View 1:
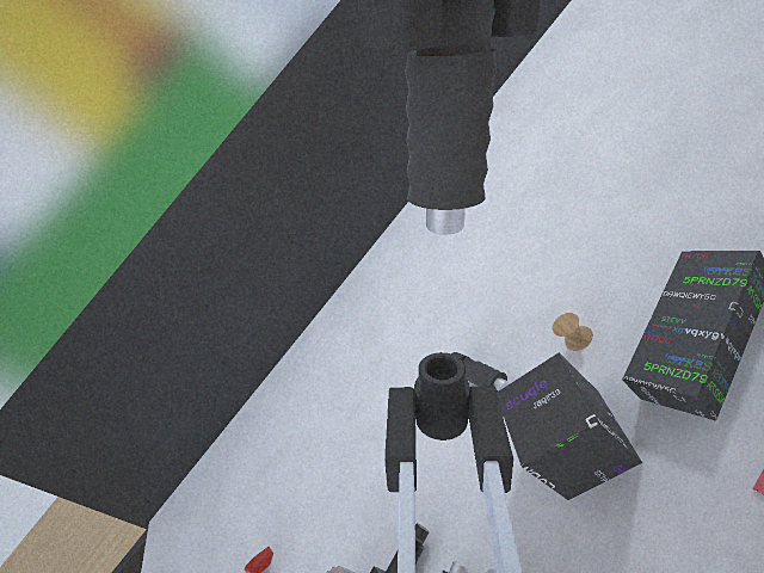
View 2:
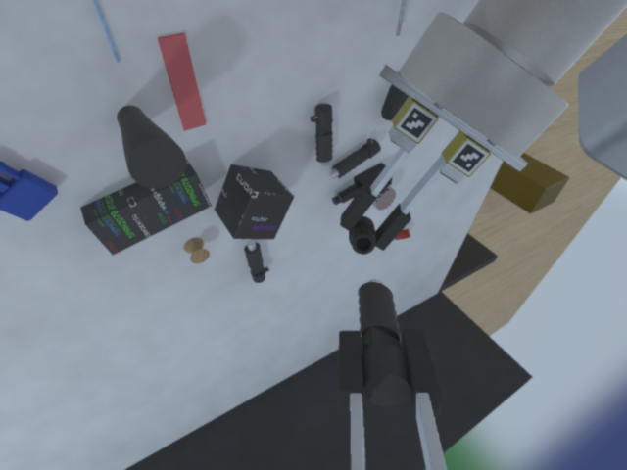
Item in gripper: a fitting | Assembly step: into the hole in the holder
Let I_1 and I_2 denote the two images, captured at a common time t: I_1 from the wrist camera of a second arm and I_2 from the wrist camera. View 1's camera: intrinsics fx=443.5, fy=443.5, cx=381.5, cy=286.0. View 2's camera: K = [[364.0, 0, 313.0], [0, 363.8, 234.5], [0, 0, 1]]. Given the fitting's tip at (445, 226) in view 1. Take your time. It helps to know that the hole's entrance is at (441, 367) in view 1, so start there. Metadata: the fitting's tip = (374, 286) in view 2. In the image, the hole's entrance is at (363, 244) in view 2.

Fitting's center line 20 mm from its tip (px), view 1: (447, 142)
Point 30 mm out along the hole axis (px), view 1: (442, 288)
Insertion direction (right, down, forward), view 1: [0.07, 0.83, 0.55]
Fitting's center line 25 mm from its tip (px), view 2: (378, 319)
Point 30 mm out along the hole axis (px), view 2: (367, 270)
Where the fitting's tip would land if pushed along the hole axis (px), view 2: (367, 239)
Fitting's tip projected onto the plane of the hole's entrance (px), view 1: (443, 377)

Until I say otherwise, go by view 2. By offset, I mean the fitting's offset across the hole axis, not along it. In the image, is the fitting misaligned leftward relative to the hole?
No

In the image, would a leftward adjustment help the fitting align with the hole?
Yes

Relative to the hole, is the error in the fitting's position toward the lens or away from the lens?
Toward the lens

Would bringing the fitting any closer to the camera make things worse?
Yes

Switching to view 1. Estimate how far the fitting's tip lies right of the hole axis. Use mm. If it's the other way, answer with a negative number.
0.6

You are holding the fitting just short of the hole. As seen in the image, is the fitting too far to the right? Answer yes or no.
Yes
